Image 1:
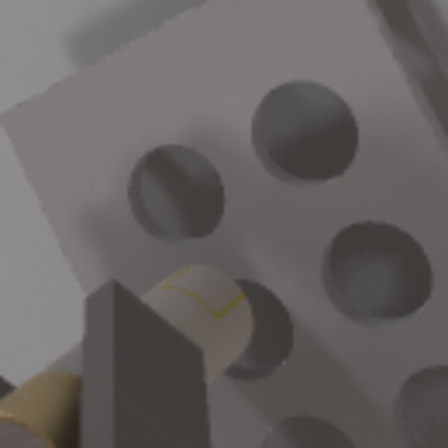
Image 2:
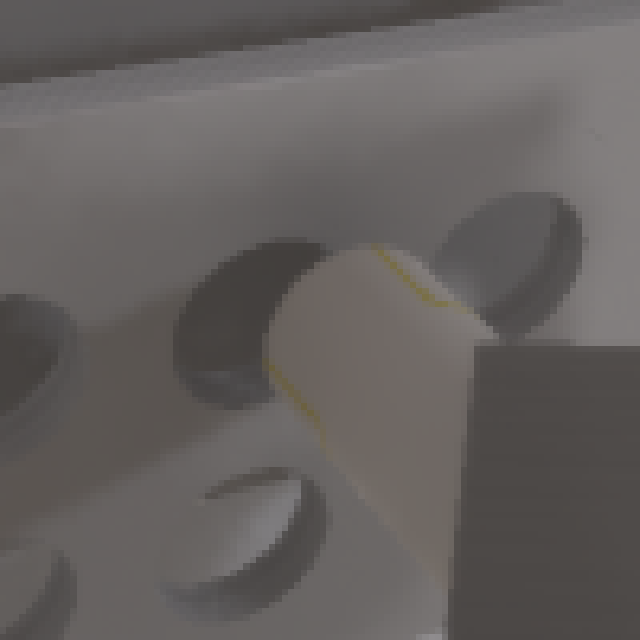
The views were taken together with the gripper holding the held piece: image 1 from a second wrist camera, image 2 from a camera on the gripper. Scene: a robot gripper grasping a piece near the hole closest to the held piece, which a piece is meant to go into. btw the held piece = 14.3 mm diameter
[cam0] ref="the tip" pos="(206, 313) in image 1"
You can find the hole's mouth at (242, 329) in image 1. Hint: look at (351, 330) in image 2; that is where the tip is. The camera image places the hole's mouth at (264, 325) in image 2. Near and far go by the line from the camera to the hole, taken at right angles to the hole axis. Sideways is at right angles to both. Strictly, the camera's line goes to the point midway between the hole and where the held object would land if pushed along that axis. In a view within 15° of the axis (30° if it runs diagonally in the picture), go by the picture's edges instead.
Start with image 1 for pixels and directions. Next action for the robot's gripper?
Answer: Tilt the piece's tail end 5° to the right and 4° toward the top of the picture, pivoting on its tip. Move the piece 4 mm to the right and 3 mm toward the bottom of the picture. Then guide it straight in.
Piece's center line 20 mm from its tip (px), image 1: (141, 368)
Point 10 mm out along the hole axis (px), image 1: (219, 351)
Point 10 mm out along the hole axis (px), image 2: (321, 400)
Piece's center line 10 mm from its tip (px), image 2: (412, 395)
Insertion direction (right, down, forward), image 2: [-0.52, -0.41, 0.75]
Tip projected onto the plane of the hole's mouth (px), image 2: (322, 295)
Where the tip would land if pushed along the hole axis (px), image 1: (217, 303)
